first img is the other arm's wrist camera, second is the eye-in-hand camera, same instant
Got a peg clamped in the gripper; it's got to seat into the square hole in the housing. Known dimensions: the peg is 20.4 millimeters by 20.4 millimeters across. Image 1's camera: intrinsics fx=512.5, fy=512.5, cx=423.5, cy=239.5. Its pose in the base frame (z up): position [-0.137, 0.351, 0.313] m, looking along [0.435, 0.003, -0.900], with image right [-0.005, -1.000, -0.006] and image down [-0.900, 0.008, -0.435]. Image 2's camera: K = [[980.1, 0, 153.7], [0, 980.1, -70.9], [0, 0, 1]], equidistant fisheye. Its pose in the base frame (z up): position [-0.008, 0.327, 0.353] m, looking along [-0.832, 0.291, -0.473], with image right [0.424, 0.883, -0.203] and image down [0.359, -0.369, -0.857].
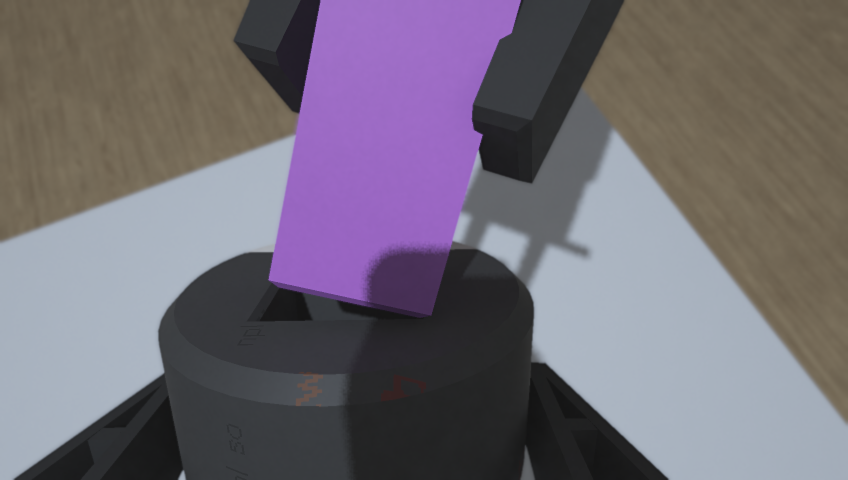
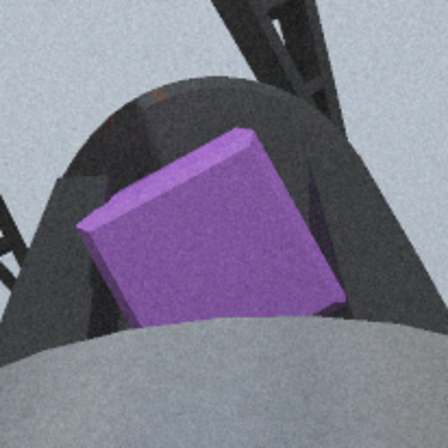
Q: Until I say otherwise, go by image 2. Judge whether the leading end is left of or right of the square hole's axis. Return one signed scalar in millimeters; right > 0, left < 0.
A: -3.7

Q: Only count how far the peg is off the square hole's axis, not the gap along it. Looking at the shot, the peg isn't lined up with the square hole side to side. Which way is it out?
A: Left

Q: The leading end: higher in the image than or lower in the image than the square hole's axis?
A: Higher

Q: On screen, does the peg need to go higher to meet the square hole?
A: No

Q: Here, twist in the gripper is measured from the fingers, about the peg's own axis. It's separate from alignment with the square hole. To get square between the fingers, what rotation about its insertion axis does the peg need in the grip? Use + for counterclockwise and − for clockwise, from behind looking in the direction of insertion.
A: -24.5°

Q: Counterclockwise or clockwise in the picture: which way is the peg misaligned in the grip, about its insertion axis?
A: counterclockwise

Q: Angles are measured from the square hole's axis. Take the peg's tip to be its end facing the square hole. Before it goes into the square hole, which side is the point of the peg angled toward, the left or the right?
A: It's angled toward the right.

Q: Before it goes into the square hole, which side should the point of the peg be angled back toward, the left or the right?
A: It should be angled back toward the left.

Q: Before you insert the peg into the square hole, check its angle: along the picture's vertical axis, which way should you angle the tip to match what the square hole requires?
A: Down

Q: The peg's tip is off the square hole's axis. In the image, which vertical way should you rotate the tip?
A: Down

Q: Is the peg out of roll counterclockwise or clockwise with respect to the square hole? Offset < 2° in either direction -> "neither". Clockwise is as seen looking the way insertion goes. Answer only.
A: neither

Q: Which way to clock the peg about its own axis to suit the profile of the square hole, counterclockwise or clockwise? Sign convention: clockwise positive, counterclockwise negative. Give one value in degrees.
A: +1.3

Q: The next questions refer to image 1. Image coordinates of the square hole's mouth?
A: (346, 284)

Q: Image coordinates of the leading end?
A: (355, 277)

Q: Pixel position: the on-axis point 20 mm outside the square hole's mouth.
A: (337, 152)

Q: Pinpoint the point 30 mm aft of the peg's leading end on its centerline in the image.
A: (406, 62)

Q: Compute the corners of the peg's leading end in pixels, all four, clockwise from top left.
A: (304, 244), (415, 269), (419, 317), (278, 287)

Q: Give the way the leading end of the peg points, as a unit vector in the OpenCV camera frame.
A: [-0.25, 0.93, 0.26]

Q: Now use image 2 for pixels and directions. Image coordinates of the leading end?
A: (210, 216)

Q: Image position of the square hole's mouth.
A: (229, 233)

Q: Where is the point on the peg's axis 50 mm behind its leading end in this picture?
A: (212, 262)

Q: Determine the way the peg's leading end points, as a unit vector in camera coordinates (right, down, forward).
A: [0.05, 0.20, 0.98]

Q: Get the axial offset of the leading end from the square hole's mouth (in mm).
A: 2.9 mm

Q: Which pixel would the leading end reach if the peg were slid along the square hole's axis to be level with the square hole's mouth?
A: (206, 217)

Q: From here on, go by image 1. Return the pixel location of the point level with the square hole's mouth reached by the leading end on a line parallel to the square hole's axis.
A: (356, 295)
